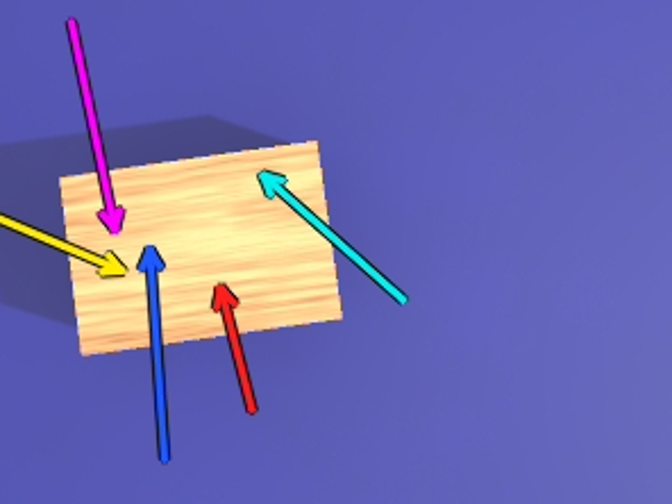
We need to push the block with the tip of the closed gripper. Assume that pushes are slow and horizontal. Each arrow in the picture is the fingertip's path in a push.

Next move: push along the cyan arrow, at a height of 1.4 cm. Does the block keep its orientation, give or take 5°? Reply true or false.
false
